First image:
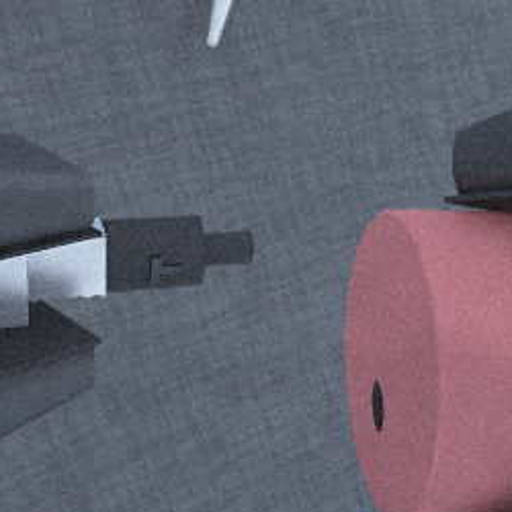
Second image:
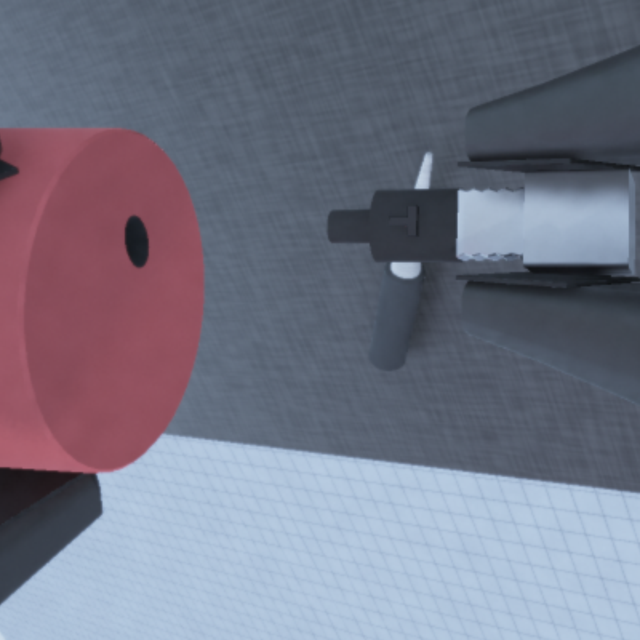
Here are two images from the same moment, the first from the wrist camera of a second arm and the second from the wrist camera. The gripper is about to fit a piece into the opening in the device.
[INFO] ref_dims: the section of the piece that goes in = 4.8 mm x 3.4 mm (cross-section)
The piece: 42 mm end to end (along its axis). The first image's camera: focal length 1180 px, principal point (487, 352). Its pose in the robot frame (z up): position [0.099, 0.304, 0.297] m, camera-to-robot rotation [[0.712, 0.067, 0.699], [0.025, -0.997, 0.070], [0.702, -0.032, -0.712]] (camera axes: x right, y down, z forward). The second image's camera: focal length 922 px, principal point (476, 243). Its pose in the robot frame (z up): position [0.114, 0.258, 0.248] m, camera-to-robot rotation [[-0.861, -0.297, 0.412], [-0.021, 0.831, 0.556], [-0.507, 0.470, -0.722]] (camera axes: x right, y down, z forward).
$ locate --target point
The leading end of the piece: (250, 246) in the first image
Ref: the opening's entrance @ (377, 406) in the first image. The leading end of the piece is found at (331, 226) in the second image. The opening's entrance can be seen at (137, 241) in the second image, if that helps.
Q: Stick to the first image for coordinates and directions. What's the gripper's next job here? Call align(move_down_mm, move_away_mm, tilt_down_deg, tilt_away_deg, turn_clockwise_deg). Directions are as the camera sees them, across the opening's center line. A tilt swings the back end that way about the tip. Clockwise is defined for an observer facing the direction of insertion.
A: align(19.0, -39.4, -4, 4, -44)
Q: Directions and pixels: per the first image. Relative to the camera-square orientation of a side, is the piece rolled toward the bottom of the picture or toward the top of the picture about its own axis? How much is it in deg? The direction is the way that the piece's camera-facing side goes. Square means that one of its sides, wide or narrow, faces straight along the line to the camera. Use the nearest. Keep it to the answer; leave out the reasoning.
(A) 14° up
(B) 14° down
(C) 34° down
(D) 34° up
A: C
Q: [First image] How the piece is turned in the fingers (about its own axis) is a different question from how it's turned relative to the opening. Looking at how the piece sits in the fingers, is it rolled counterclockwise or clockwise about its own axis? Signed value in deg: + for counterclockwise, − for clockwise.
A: -9
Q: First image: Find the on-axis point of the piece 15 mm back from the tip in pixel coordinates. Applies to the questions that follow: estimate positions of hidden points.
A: (134, 254)
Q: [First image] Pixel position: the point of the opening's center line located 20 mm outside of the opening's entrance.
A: (181, 417)
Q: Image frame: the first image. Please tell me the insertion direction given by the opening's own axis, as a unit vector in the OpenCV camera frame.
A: [0.92, -0.04, 0.38]
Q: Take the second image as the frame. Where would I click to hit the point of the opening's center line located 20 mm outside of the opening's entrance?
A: (341, 246)
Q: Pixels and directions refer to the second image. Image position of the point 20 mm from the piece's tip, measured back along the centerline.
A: (469, 225)
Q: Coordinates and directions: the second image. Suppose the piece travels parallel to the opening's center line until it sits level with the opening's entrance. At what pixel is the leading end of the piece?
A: (297, 225)
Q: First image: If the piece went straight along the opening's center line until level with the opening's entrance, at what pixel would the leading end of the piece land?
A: (287, 246)
